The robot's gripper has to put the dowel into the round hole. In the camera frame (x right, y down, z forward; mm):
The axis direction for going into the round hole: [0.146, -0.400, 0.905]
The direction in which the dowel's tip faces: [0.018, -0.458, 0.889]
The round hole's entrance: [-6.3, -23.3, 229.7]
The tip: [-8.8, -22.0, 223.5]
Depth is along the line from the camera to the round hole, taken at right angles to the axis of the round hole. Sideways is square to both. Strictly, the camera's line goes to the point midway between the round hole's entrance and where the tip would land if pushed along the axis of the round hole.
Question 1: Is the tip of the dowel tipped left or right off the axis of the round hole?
Left
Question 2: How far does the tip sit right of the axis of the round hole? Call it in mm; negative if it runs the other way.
-2.0
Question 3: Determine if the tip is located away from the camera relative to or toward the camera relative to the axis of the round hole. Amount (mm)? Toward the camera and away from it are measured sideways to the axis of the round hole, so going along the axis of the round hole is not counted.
0.4 mm toward
